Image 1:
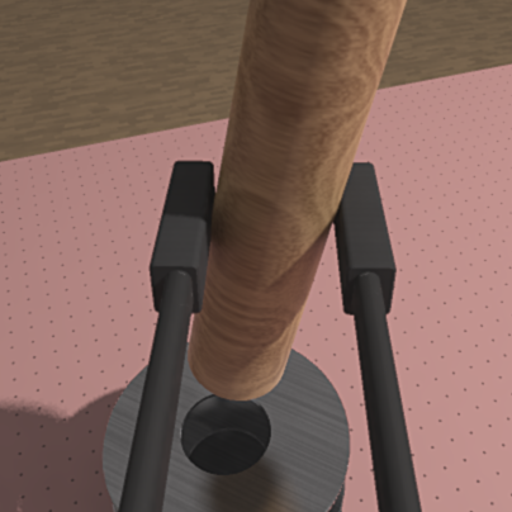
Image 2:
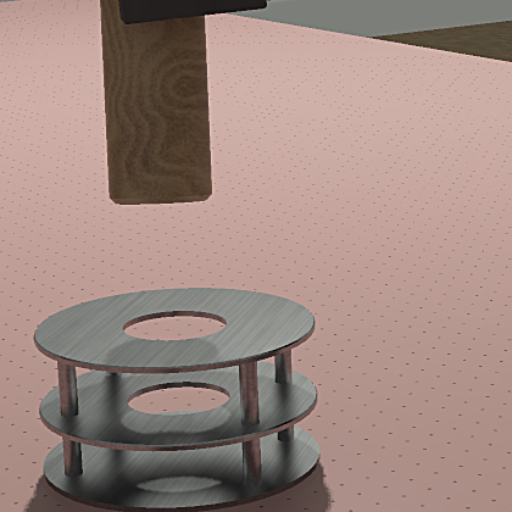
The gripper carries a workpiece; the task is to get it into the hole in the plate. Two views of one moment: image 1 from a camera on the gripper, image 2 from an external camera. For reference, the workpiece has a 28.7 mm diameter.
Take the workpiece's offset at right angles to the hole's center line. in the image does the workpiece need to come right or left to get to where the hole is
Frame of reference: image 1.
left
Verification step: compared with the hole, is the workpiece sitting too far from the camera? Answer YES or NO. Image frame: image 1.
YES
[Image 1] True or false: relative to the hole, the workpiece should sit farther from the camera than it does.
False
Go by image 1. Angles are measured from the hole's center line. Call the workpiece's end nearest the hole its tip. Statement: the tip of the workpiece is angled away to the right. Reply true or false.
false
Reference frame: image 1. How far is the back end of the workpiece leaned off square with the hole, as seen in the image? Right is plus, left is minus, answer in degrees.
9.9°
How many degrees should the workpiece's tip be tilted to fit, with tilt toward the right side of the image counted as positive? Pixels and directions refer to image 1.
9.9°
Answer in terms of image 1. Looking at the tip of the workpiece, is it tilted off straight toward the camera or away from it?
Away
